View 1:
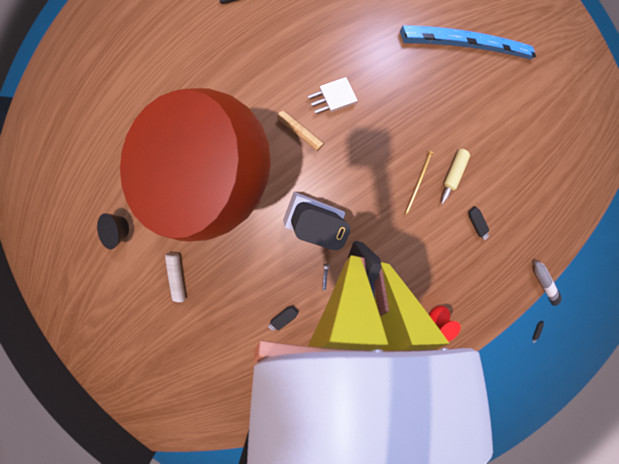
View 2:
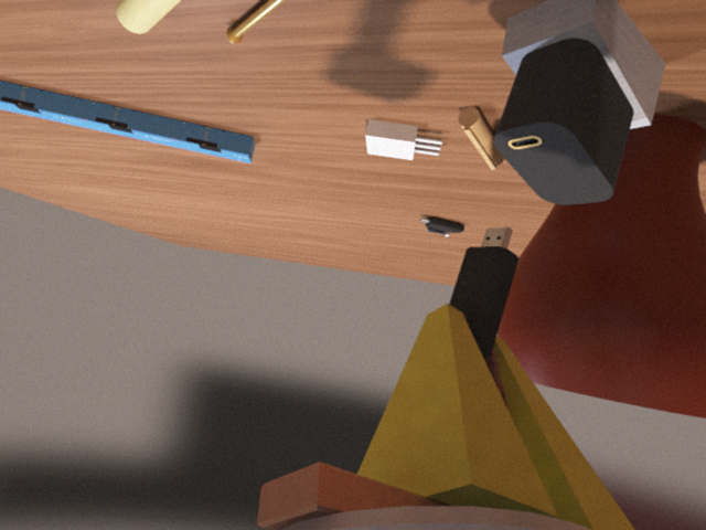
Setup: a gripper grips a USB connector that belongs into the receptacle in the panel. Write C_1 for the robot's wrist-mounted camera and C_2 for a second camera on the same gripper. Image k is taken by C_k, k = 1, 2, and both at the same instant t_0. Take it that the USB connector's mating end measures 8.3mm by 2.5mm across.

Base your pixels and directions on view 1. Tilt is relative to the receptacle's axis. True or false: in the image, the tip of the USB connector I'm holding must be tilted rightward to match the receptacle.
False
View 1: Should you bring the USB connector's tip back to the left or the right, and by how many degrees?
The left, 3°
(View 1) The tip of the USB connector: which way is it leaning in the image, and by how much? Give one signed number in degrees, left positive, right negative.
-3°
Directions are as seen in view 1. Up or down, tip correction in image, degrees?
Up 3°
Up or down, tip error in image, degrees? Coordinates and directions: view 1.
Down 3°
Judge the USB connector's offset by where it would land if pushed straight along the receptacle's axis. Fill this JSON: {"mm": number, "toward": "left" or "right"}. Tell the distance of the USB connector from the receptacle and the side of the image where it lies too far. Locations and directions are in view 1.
{"mm": 1, "toward": "left"}
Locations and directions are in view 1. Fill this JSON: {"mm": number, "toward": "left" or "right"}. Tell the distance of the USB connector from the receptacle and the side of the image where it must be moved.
{"mm": 1, "toward": "right"}
